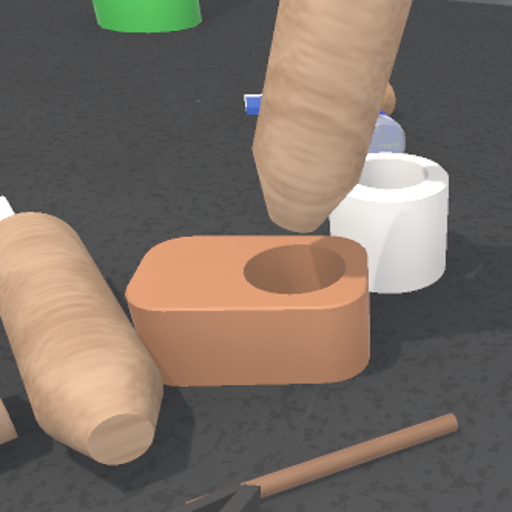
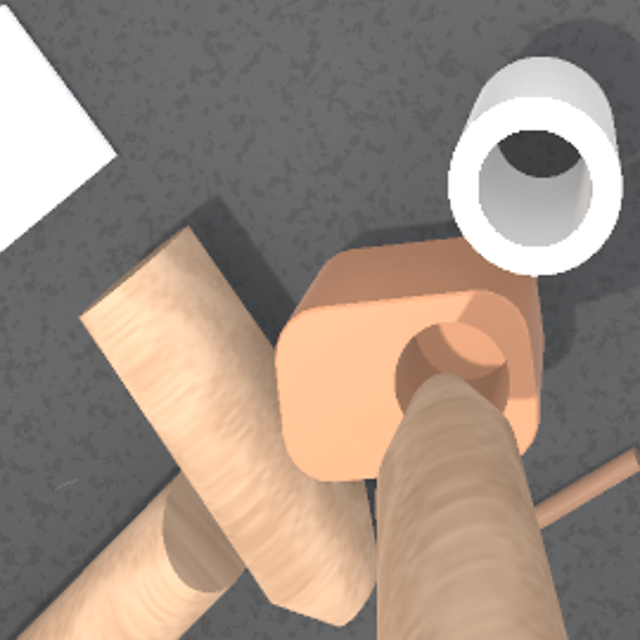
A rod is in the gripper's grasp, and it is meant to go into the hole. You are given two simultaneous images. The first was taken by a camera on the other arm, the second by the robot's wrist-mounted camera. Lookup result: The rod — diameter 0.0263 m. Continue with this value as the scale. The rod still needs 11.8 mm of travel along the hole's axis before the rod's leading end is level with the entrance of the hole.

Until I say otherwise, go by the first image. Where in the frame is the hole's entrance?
(295, 267)
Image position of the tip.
(293, 219)
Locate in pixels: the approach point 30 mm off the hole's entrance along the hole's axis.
(283, 154)
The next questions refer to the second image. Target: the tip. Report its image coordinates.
(440, 406)
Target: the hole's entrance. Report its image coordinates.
(451, 382)
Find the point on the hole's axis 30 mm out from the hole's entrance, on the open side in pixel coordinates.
(420, 513)
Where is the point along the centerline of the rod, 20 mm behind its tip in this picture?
(451, 493)
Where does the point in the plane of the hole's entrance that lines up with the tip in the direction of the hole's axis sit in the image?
(451, 363)
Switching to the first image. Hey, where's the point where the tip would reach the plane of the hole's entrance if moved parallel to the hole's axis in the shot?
(298, 260)
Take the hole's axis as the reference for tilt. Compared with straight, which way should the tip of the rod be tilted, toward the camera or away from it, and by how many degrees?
Toward the camera, 4.2°
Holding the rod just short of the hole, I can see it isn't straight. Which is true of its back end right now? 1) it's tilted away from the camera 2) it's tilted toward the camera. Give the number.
2
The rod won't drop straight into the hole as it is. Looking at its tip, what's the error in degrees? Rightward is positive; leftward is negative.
-17.2°
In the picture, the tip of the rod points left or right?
left
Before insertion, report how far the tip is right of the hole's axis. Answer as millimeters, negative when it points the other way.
+0.9
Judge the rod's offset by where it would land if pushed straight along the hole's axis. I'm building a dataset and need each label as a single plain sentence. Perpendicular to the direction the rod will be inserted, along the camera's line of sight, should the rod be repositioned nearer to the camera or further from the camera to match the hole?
It should be repositioned nearer to the camera.
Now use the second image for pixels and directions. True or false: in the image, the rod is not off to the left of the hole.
False
